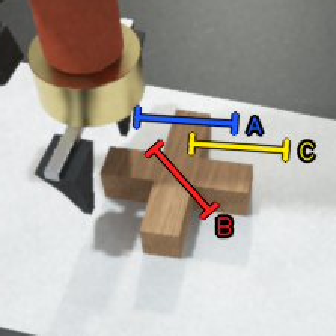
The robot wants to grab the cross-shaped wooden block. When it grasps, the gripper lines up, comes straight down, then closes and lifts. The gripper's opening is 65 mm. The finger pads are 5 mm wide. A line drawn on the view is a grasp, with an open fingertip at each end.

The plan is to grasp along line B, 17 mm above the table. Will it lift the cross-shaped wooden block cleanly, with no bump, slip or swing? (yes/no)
yes
